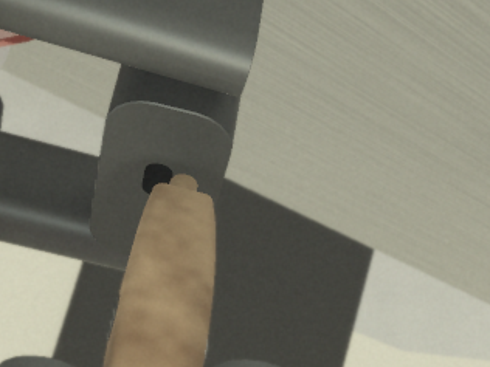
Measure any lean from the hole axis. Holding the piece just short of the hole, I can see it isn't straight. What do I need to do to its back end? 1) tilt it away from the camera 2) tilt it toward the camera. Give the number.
1
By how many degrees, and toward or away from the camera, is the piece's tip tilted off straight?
12.8 degrees, away from the camera.
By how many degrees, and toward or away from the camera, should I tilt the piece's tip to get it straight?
12.8 degrees, toward the camera.
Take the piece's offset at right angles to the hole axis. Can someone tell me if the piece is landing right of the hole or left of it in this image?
It's landing right of it.
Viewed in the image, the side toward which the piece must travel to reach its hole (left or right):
Left
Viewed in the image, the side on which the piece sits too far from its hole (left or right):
Right
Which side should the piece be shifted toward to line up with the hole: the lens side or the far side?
the far side
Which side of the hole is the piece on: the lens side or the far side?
the lens side
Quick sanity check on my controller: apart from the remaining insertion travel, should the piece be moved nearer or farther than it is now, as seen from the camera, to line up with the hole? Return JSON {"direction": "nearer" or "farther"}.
{"direction": "farther"}
